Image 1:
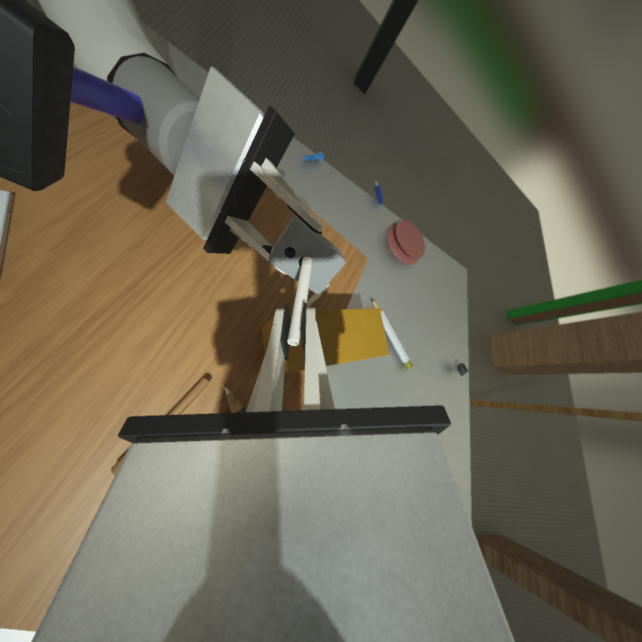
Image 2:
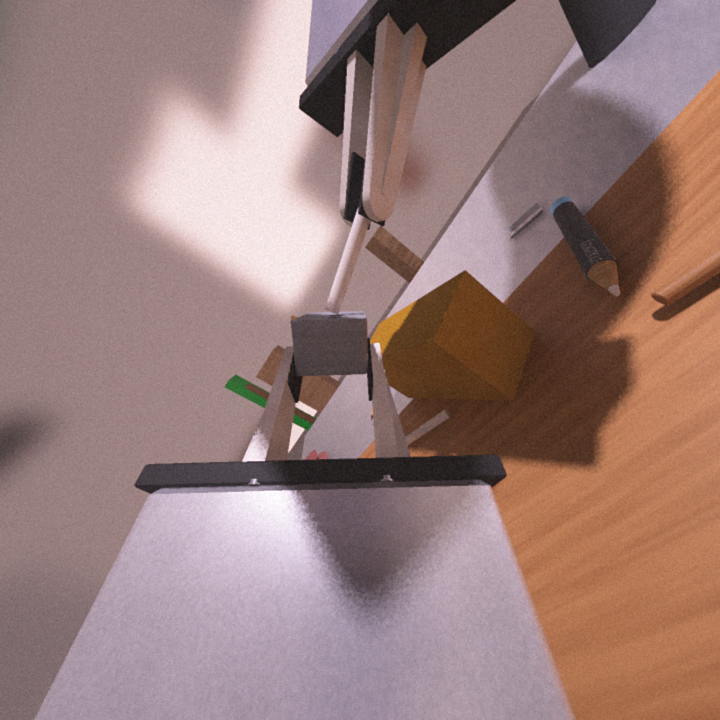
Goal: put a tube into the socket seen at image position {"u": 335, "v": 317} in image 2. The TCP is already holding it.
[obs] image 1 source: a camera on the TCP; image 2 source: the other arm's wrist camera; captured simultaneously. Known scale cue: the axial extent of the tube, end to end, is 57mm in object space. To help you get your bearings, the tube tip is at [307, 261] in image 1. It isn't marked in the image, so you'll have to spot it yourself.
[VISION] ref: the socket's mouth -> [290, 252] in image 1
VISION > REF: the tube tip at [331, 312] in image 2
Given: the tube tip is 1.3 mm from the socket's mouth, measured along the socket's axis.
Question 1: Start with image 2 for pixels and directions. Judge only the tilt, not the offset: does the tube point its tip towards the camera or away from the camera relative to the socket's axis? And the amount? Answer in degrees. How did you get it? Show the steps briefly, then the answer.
If it were straight, the tube would be seen about 86° from end-on
It's seen about 90° from end-on
Its tail end leans 90 - 86 = 4° away from the camera, so its tip points towards the camera
So: Towards, 4 deg
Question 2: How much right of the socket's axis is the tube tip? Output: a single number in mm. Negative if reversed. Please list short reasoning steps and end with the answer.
Tip at [331, 312], socket at [335, 317]
Gap along the axis ≈ 1.3 mm
Pushed straight in, it lands at [331, 315]
Its miss has a component of 3.3 px left
Scale that way ≈ 2.38 px/mm
Offset = 3.3 / 2.38 = 1.4 mm
So: -1.4
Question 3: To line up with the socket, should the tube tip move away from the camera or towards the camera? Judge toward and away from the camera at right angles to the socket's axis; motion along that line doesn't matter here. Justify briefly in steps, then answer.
Image 2: tip at [331, 312], socket at [335, 317]
Image 1: tip at [307, 261], socket at [290, 252]
Let g be the gap along the axis, d the offset away from image 2's camera, and s the offset to the right in image 2
s ≈ -1.4 mm
In image 2 it looks 2.3 mm out along the axis: 1.0 g + 0.09 d = 2.3
In image 1 it looks 10.8 mm across the axis (right is positive): 0.93 d - 0.37 s = 10.8
Solving: g = 1.3 mm, d = 11.1 mm
So: Towards
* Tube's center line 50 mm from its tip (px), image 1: [295, 330]
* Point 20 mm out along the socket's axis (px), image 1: [288, 265]
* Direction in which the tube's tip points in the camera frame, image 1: [0.08, -0.84, 0.54]
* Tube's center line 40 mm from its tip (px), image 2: [362, 219]
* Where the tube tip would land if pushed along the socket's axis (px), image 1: [307, 260]
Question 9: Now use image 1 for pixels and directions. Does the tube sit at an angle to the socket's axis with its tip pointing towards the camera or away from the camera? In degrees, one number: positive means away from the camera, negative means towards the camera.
-21
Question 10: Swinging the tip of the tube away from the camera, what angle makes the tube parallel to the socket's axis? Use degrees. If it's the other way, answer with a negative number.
21
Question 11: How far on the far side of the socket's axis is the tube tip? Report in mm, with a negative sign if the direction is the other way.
4.1
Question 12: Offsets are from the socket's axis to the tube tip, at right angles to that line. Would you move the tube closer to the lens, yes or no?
Yes
